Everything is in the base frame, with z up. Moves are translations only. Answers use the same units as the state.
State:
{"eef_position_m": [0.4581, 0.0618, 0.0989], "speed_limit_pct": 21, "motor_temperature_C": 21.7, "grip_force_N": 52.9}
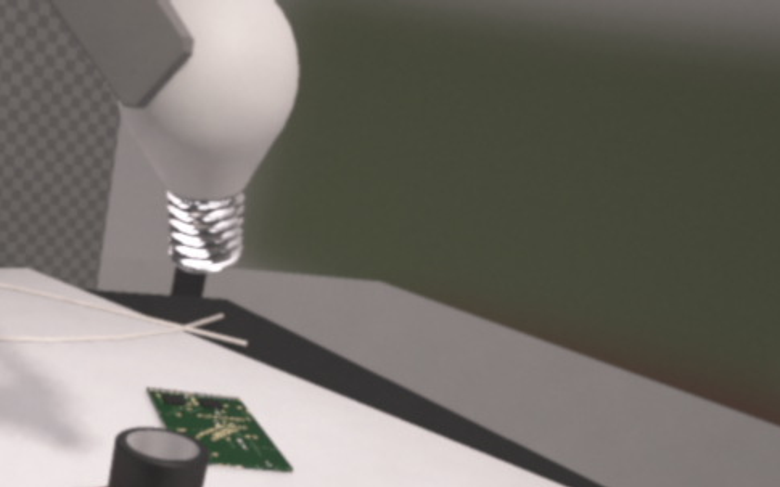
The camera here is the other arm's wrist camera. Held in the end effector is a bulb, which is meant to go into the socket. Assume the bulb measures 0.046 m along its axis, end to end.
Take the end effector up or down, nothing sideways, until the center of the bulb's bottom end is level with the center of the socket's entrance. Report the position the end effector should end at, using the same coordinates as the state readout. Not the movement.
[0.4581, 0.0618, 0.0596]
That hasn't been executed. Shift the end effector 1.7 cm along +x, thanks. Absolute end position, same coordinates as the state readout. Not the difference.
[0.4751, 0.0618, 0.0989]
